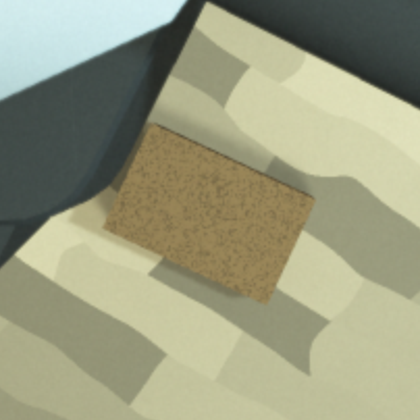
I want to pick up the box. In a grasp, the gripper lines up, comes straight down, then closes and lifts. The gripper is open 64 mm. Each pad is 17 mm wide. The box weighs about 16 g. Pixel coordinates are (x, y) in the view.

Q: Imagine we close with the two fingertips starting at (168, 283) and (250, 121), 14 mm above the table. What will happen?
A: It's held firmly, and lifts cleanly.
